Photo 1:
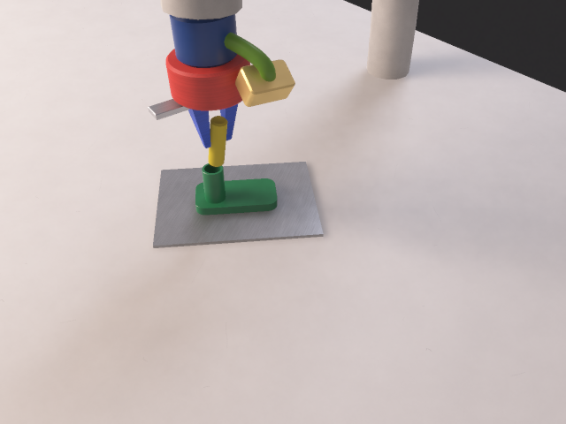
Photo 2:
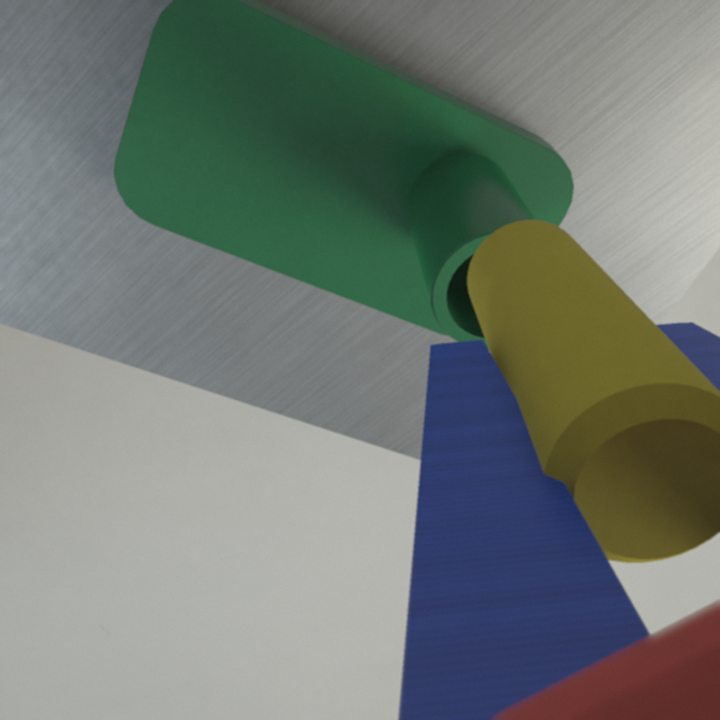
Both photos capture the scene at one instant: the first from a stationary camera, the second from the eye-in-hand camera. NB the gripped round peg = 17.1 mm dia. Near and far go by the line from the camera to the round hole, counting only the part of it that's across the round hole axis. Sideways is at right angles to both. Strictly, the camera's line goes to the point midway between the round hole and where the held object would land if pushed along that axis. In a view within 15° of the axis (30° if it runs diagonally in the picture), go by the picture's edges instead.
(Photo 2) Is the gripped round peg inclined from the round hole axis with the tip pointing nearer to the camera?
No
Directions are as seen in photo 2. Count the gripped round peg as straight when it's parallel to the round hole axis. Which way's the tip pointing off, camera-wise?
Away from the camera.
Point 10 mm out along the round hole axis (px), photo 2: (511, 322)
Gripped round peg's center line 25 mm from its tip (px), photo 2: (562, 337)
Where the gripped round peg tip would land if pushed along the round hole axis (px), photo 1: (217, 173)
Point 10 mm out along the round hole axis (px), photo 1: (211, 160)
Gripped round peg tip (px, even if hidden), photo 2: (523, 273)
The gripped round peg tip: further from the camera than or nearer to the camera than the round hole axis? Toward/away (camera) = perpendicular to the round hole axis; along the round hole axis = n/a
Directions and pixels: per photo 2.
Nearer
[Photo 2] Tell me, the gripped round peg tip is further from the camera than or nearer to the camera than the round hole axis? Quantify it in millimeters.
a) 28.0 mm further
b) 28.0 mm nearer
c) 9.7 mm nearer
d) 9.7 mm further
c
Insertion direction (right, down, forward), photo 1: [0.00, 0.77, 0.64]
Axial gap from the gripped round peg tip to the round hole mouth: 13.9 mm
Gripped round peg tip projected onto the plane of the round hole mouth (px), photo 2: (503, 235)
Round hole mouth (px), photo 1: (212, 168)
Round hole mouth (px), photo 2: (498, 293)
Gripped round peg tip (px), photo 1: (216, 162)
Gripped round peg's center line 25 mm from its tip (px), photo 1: (217, 144)
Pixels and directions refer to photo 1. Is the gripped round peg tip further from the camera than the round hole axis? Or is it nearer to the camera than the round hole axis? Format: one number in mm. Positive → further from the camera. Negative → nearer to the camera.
-9.9
